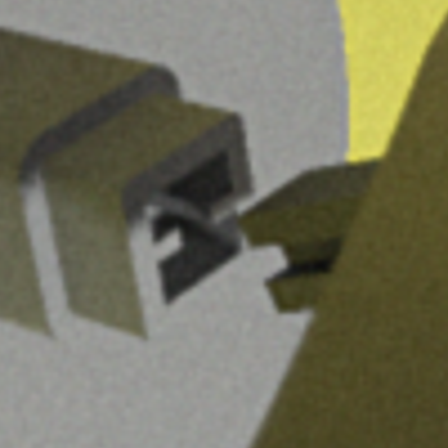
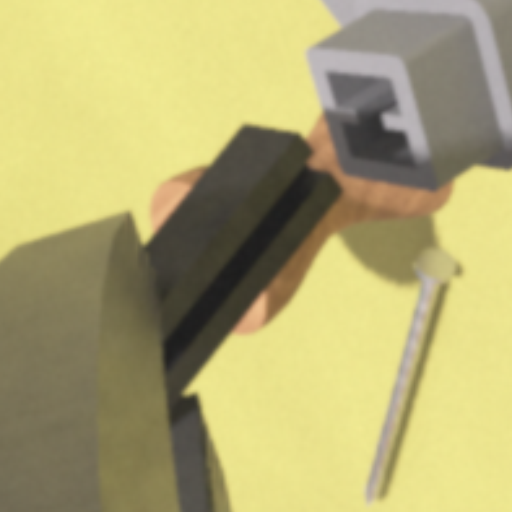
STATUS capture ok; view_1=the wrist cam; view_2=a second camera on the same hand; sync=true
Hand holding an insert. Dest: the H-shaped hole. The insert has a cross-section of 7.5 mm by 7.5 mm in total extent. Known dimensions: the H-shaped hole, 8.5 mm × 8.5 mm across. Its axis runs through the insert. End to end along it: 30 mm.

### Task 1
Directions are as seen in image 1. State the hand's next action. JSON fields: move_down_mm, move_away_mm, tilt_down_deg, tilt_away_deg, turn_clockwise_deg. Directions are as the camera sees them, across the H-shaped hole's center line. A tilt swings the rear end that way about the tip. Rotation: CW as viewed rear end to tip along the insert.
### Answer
{"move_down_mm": 0.8, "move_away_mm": -1.2, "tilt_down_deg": 16, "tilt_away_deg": 13, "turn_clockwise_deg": -1}
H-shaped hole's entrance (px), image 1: (195, 227)
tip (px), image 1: (289, 242)
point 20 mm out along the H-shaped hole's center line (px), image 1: (424, 293)
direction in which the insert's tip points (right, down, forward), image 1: [-0.66, 0.11, 0.74]
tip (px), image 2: (294, 155)
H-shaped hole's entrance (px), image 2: (370, 119)
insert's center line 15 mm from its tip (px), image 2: (188, 287)
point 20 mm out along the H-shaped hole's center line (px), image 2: (191, 228)
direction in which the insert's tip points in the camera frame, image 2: [0.63, -0.76, 0.15]
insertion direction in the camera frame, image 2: [0.81, -0.50, 0.31]
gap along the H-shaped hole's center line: 7 mm
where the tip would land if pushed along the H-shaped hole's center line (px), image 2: (358, 116)
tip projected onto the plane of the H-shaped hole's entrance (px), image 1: (209, 219)
